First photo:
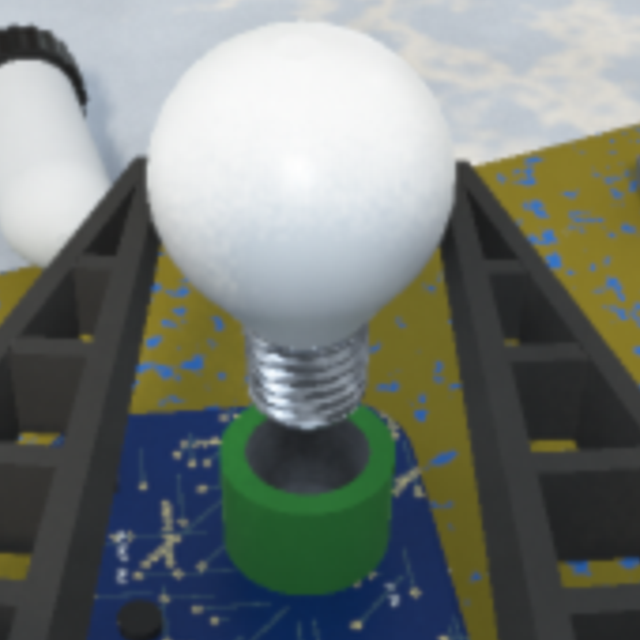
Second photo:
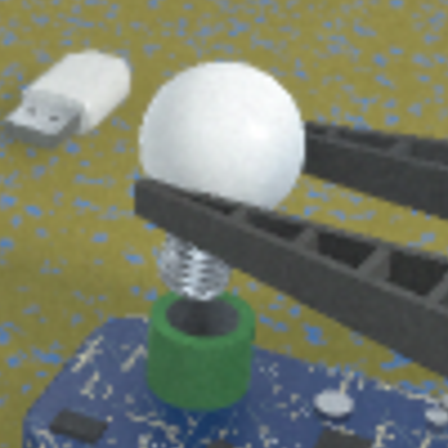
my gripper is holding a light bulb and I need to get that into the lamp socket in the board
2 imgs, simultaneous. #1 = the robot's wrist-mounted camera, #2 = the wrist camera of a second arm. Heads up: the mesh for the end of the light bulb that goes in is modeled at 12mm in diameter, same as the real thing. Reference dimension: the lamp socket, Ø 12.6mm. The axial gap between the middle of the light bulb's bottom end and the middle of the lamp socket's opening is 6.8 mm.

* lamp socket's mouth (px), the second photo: (203, 316)
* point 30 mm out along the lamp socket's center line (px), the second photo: (216, 161)

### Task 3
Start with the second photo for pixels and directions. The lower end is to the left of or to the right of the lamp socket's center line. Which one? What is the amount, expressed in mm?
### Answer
2 mm left

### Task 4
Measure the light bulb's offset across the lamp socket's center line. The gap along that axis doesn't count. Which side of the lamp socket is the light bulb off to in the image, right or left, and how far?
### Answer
Left, 2 mm
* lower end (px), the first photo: (307, 386)
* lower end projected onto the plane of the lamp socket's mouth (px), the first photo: (307, 433)
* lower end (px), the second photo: (193, 278)
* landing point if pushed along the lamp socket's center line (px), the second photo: (190, 311)
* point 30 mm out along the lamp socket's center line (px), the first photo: (309, 205)
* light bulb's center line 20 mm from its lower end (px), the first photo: (303, 238)
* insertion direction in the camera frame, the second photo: [-0.09, 0.90, 0.43]

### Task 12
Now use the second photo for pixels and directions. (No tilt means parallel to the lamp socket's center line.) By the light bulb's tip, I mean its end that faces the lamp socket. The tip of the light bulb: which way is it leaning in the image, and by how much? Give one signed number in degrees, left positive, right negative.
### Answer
6°
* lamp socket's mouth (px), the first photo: (307, 450)

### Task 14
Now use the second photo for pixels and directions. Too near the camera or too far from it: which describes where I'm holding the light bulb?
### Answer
Too far from it.

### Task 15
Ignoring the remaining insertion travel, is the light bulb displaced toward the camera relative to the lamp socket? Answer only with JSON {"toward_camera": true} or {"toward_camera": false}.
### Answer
{"toward_camera": false}

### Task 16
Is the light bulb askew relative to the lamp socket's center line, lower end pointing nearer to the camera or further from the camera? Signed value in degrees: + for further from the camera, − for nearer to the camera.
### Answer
+5

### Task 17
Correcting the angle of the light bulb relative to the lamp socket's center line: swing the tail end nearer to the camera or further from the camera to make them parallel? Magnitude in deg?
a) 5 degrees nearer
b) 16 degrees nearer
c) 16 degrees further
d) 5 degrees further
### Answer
d
